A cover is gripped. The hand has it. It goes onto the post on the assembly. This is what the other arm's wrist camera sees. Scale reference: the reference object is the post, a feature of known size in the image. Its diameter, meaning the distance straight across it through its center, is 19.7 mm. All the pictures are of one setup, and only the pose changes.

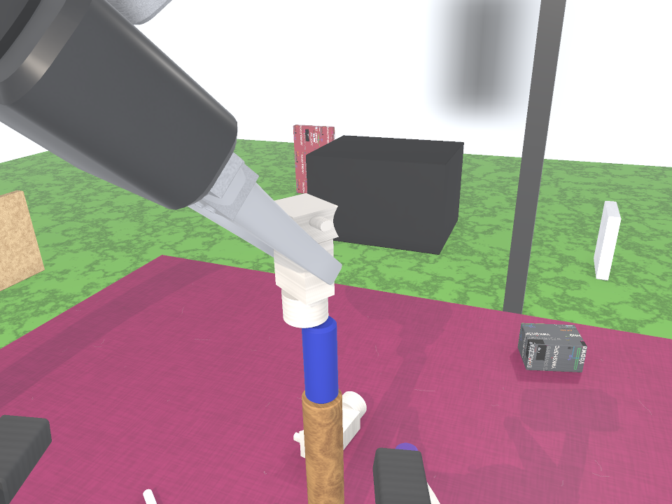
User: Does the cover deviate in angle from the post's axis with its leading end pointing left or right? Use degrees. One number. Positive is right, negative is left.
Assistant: 0
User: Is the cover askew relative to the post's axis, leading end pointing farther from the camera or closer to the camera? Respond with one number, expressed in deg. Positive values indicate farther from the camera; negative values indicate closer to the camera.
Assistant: 0
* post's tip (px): [319, 321]
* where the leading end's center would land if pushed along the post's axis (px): [306, 318]

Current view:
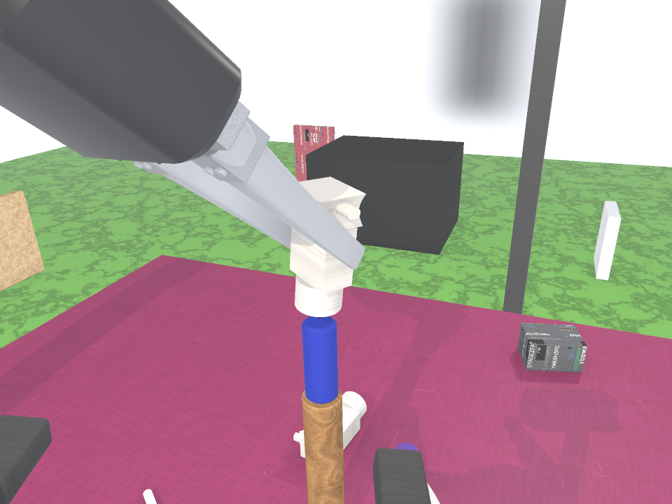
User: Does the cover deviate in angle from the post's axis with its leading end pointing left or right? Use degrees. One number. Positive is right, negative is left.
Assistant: -5
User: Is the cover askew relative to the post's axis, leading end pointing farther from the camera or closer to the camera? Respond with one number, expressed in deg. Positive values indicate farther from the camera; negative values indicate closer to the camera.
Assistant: 2
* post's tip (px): [319, 321]
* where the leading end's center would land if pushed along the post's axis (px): [319, 324]

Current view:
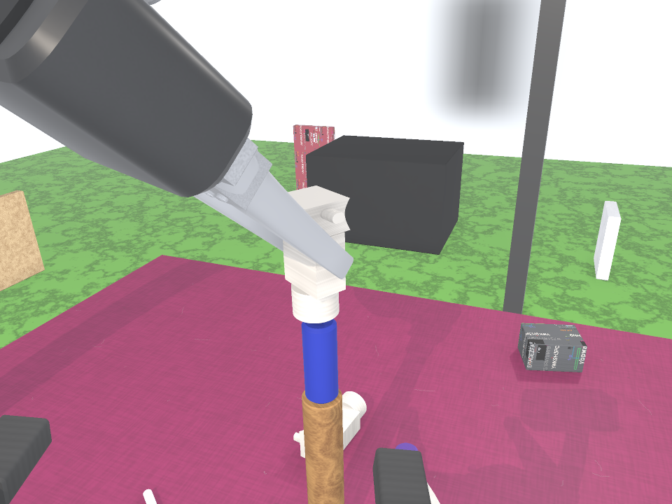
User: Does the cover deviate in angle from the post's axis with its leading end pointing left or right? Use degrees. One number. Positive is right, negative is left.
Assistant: 0
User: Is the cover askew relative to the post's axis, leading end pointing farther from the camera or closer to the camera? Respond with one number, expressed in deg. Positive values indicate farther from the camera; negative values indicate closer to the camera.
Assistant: 0
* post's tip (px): [319, 321]
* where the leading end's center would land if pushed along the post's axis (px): [316, 322]

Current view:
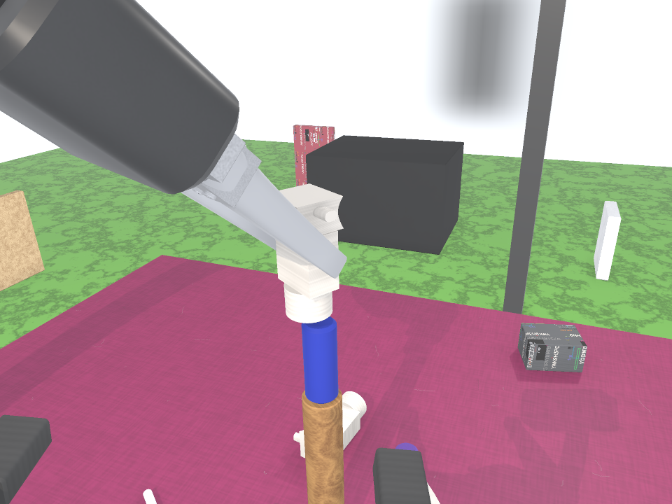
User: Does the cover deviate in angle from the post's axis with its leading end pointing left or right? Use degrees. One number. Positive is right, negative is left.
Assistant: 0
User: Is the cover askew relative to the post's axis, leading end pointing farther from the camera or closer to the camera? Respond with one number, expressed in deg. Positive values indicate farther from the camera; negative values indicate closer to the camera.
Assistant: 0
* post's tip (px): [319, 321]
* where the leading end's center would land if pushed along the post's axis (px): [309, 325]

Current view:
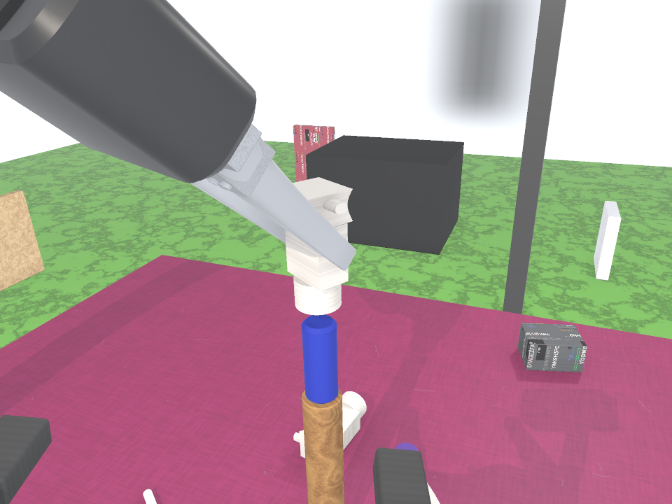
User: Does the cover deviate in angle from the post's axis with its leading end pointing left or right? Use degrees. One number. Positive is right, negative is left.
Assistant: 0
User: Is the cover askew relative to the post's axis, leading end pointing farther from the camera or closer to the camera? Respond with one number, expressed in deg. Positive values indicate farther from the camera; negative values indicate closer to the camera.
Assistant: 0
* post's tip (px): [319, 321]
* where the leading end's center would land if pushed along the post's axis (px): [319, 321]
